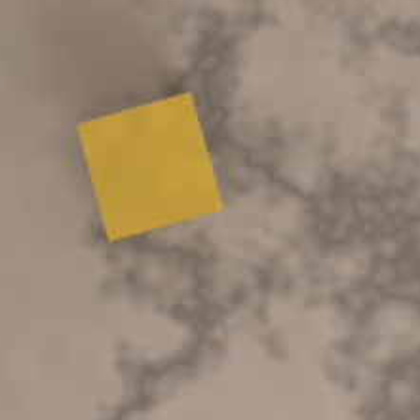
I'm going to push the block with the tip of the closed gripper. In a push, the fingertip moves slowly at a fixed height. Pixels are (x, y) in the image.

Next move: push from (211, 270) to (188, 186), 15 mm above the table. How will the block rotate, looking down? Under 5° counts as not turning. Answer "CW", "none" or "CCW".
CCW

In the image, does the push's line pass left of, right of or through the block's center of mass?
Right of it

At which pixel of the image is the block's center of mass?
(151, 166)
